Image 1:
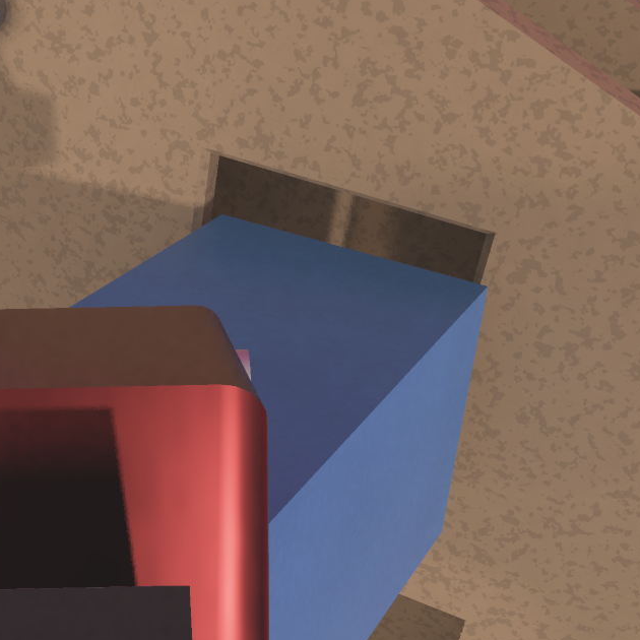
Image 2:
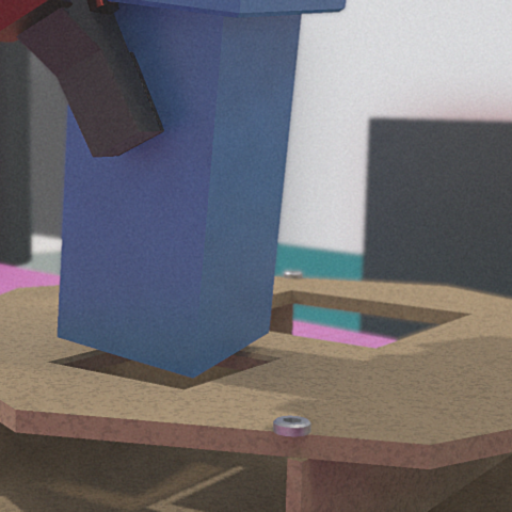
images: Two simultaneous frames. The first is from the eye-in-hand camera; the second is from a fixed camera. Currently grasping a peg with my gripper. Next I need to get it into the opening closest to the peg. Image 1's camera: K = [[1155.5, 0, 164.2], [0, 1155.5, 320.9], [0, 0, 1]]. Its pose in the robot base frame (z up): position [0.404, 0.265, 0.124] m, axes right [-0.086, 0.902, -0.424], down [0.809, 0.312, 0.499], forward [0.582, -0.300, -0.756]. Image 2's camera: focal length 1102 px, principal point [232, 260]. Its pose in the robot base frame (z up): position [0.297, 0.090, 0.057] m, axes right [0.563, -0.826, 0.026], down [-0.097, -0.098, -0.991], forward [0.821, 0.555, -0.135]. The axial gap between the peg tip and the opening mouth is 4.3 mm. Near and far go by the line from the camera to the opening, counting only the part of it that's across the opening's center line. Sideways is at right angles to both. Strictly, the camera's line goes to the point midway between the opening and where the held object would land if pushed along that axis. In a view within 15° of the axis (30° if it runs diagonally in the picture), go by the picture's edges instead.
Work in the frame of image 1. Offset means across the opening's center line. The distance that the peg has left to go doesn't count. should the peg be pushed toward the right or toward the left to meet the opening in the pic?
toward the left
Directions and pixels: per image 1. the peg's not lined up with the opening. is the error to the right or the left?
to the right
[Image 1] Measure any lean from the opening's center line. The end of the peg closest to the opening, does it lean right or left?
It leans right.
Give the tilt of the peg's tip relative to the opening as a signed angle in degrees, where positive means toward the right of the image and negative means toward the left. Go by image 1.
+9°
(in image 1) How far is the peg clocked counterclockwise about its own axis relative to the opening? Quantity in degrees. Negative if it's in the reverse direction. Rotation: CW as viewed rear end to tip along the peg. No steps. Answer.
6
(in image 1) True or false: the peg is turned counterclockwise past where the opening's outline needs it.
True
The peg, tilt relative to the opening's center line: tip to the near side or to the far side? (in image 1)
far side
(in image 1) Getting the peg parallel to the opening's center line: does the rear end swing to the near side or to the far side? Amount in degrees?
far side, 3°
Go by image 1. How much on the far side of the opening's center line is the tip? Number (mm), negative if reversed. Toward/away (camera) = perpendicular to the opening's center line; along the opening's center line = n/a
3.7
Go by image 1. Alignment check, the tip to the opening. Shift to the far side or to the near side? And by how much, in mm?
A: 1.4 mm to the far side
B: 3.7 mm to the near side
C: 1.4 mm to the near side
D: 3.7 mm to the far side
B
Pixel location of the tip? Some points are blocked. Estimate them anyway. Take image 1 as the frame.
[331, 373]
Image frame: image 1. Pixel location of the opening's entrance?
[317, 313]
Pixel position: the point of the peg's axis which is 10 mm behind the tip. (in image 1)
[297, 406]
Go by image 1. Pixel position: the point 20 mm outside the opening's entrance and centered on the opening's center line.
[261, 398]
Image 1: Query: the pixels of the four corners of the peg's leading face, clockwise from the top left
[222, 214], [487, 286], [441, 531], [206, 442]
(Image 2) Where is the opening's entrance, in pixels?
[167, 360]
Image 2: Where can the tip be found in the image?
[165, 335]
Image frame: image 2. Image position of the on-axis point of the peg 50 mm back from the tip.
[182, 118]
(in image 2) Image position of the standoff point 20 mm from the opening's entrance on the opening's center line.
[168, 271]
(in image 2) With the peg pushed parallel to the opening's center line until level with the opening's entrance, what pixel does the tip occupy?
[165, 353]
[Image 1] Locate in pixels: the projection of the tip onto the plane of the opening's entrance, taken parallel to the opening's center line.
[342, 355]
